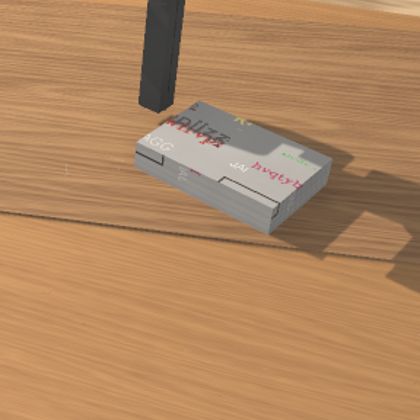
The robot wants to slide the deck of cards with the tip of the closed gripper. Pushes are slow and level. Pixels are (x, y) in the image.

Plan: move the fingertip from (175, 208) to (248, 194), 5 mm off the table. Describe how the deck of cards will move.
It slides, and turns counterclockwise by about 20° (seen from above).
